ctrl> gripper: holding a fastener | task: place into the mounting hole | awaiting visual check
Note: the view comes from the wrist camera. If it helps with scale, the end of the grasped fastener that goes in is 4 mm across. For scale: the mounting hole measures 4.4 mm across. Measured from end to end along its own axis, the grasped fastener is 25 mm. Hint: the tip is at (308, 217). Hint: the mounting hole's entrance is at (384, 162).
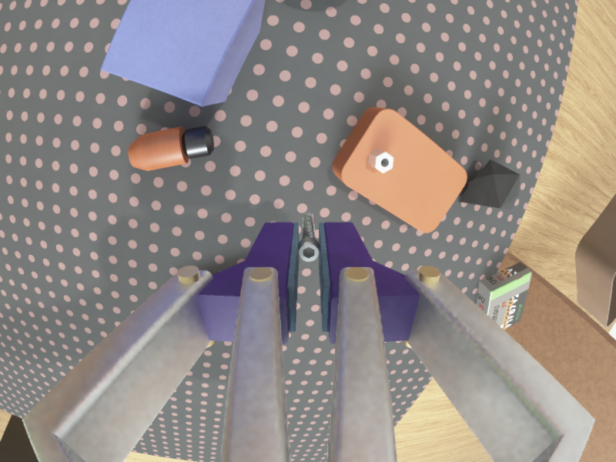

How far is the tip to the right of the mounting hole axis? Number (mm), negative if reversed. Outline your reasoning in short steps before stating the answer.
Tip at (308, 217), mounting hole at (384, 162)
Gap along the axis ≈ 34.7 mm
Pushed straight in, it lands at (294, 188)
Its miss has a component of 90.0 px to the left
Scale that way ≈ 2.1 px/mm
Offset = 90.0 / 2.1 = 42.9 mm
Answer: -42.9

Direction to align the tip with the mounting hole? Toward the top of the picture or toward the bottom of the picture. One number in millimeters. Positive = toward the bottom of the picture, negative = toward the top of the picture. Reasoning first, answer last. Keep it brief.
Tip at (308, 217), mounting hole at (384, 162)
Gap along the axis ≈ 34.7 mm
Pushed straight in, it lands at (294, 188)
Its miss has a component of 22.8 px toward the bottom of the picture
Scale that way ≈ 2.11 px/mm
Offset = 22.8 / 2.11 = 10.8 mm
Answer: -10.8

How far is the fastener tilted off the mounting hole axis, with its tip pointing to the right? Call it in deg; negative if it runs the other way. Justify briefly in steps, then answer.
Tip at (308, 217)
20 mm back along its center line: (308, 243)
If it were straight, that would be at (321, 243)
The difference has a component of 12.3 px to the left
At about 3.41 px/mm, that's 12.3 / 3.41 = 3.6 mm
Its tail end leans asin(3.6 / 20) = 10° that way, so its tip points to the right
Answer: 10

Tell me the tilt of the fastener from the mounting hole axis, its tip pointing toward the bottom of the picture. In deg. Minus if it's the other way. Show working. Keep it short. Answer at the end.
Tip at (308, 217)
20 mm back along its center line: (308, 243)
If it were straight, that would be at (321, 243)
The difference has a component of 0.1 px toward the top of the picture
At about 3.08 px/mm, that's 0.1 / 3.08 = 0.0 mm
Its tail end leans asin(0.0 / 20) = 0° that way
Answer: 0
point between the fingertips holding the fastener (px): (308, 241)
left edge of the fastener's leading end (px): (303, 217)
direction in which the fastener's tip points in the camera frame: [0.00, -0.42, 0.91]
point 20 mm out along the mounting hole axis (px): (404, 173)
